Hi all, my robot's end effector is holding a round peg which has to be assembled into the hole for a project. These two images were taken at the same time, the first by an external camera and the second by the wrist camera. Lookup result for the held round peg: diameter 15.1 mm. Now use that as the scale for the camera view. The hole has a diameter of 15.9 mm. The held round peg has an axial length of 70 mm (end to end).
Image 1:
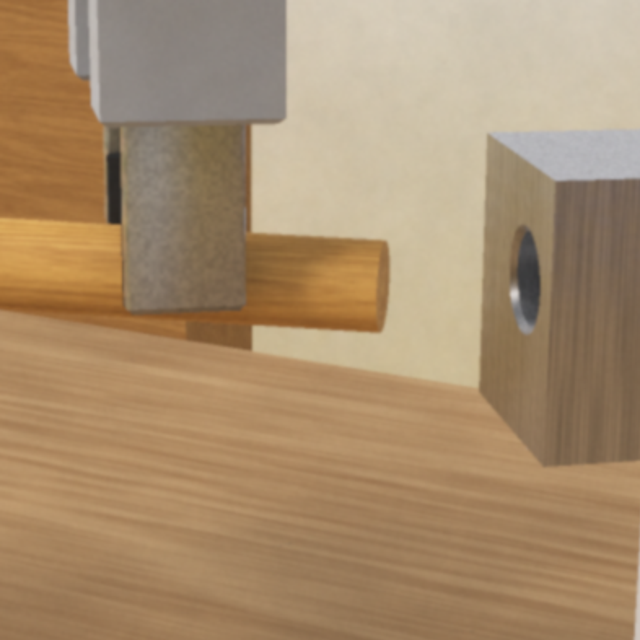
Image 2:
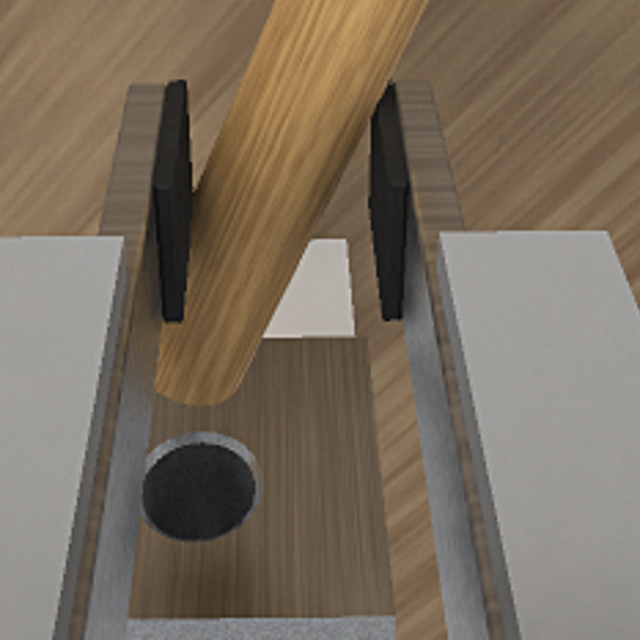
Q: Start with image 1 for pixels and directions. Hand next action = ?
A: Tilt the round peg's tail end 6° toward the bottom of the picture and 20° to the near side, pivoting on its leading end. Then push it straight in.
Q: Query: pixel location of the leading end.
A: [383, 286]
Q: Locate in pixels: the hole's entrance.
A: [524, 279]
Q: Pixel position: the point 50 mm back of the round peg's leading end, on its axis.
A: [81, 268]
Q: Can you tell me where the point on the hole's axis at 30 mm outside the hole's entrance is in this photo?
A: [345, 286]
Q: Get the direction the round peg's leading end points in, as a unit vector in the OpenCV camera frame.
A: [0.99, 0.06, -0.11]
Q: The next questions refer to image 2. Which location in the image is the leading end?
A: [187, 357]
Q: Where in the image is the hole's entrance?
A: [198, 484]
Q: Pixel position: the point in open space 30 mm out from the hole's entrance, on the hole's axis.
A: [188, 322]
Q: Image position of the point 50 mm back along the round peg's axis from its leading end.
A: [329, 47]
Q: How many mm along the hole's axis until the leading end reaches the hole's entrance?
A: 23.8 mm
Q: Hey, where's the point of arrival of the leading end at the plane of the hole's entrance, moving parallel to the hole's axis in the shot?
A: [195, 483]
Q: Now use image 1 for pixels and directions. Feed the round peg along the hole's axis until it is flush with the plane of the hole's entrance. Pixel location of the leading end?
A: [525, 280]
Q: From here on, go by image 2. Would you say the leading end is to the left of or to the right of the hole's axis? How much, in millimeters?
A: left, 0.4 mm
